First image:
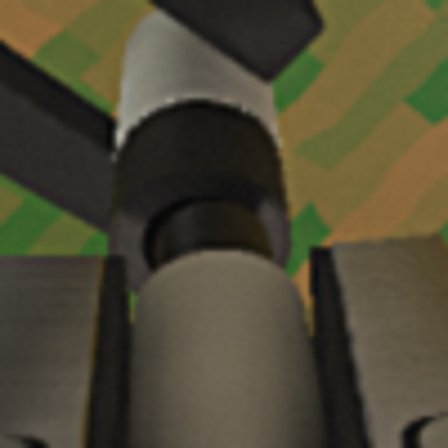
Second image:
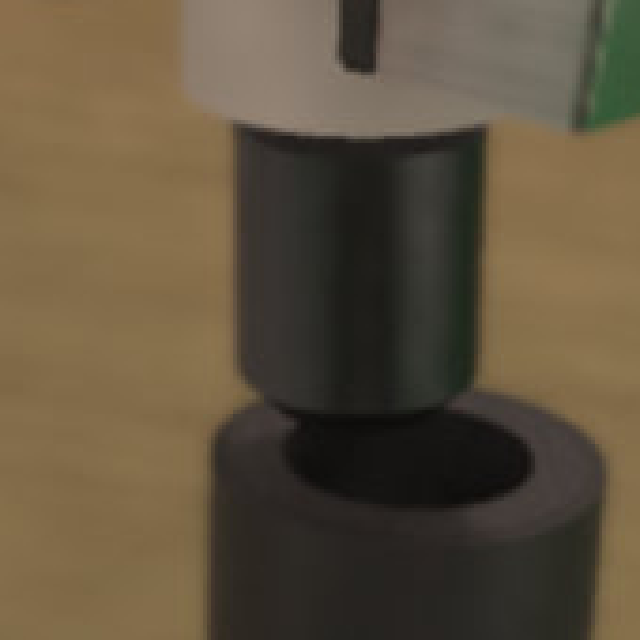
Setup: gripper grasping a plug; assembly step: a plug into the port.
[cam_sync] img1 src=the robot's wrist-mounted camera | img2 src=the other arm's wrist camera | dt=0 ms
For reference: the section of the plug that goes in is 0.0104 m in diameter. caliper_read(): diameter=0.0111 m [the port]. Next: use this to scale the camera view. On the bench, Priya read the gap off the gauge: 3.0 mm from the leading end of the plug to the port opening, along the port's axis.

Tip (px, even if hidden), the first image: [213, 241]
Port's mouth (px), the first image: [200, 244]
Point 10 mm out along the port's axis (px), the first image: [201, 301]
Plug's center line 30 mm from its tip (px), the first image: [226, 430]
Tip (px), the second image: [356, 397]
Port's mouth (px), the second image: [407, 455]
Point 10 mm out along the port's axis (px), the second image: [420, 238]
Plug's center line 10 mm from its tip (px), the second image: [359, 175]
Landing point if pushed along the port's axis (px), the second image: [353, 460]
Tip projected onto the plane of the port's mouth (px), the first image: [212, 225]

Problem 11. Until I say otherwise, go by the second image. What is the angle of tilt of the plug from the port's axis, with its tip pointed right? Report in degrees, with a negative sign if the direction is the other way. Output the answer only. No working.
2

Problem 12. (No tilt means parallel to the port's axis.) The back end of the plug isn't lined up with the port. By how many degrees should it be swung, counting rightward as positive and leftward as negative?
+2°

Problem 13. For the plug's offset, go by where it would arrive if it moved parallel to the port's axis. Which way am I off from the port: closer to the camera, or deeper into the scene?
Closer to the camera.

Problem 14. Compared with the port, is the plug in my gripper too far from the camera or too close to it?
It's too close to the camera.

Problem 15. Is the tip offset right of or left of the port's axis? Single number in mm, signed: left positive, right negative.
2

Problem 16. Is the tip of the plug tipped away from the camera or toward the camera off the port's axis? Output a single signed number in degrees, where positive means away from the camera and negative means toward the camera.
1
